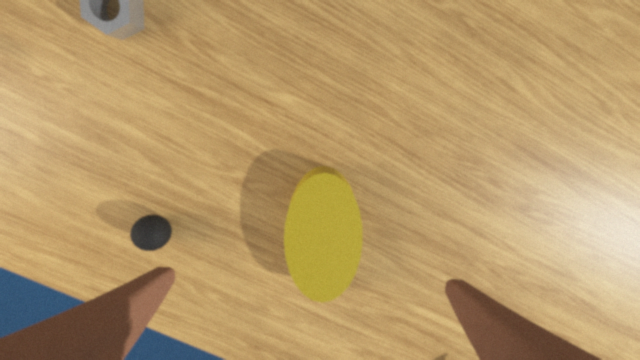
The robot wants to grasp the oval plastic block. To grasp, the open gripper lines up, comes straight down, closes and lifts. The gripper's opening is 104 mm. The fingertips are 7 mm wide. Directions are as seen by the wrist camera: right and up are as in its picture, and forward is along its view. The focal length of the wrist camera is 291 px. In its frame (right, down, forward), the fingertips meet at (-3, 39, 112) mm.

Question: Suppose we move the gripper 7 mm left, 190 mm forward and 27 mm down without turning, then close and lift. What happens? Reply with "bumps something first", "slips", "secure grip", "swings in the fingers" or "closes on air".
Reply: secure grip
